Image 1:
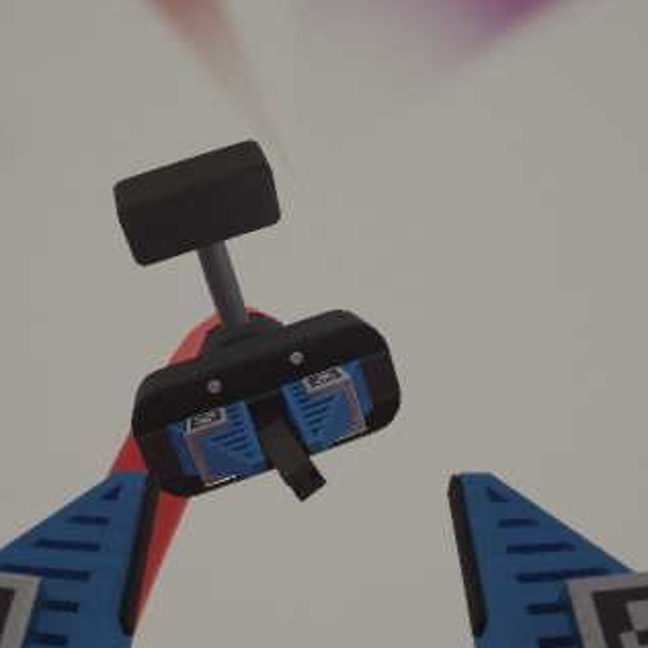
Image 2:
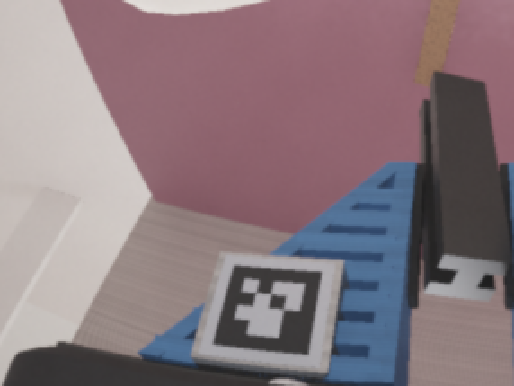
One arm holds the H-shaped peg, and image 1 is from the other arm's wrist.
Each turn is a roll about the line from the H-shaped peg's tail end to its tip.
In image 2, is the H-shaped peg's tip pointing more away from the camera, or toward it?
away

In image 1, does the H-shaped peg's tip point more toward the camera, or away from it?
toward

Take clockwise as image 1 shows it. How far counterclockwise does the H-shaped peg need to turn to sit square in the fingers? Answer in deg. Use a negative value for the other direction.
-18.2

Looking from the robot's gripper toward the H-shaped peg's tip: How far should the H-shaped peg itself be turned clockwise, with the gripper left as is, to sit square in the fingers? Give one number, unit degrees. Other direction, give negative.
-18.2
